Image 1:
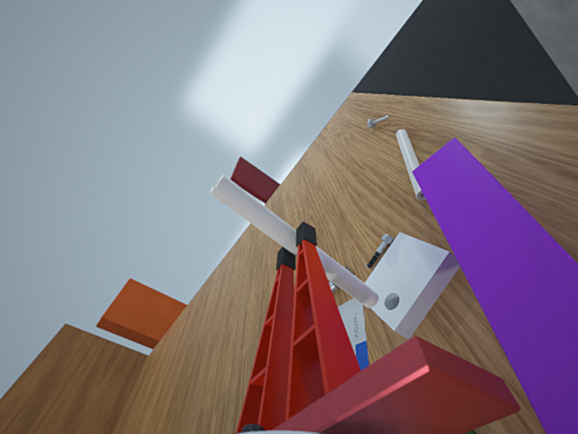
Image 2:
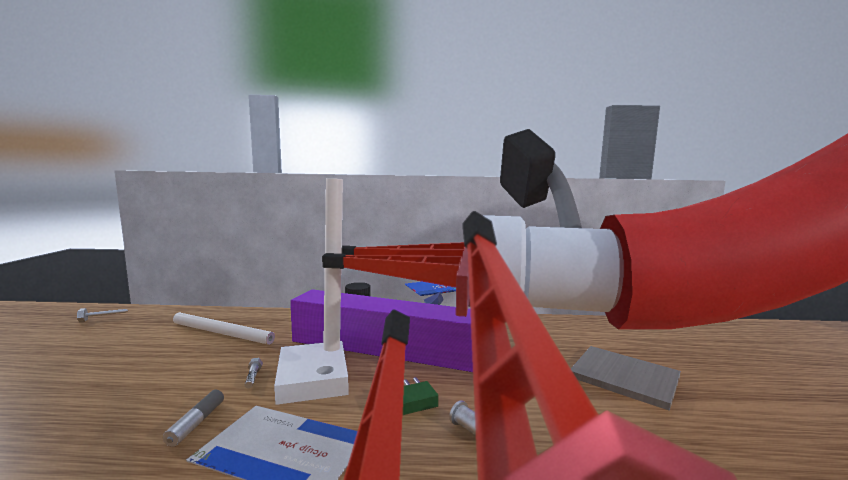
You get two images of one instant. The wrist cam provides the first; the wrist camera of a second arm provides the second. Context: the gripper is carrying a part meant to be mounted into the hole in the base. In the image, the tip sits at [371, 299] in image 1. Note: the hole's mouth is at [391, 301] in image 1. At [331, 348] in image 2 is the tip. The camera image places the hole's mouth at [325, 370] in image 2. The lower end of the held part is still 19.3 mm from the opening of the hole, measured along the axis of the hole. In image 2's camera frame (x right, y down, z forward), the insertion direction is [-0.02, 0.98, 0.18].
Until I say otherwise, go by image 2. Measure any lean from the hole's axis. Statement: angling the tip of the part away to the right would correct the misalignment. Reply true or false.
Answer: true

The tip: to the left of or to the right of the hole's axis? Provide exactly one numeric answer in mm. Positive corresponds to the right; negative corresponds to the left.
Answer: +5.1

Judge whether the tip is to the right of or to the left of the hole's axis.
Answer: Right

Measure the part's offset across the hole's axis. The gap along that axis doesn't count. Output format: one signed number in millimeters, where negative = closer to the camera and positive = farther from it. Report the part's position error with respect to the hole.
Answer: -5.6

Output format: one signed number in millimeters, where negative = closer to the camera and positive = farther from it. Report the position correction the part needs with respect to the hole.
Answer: 5.6

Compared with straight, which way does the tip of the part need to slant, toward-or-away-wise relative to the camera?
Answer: Away from the camera

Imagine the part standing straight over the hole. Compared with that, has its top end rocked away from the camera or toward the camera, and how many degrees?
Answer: Away from the camera, 4 degrees.
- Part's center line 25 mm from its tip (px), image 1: [345, 280]
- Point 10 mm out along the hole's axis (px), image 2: [324, 357]
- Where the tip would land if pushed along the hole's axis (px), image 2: [332, 373]
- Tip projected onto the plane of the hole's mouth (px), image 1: [391, 311]

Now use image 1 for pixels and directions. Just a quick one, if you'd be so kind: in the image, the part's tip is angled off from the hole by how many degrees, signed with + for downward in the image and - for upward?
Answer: +4°

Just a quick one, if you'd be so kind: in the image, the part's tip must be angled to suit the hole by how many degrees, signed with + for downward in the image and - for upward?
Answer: -4°
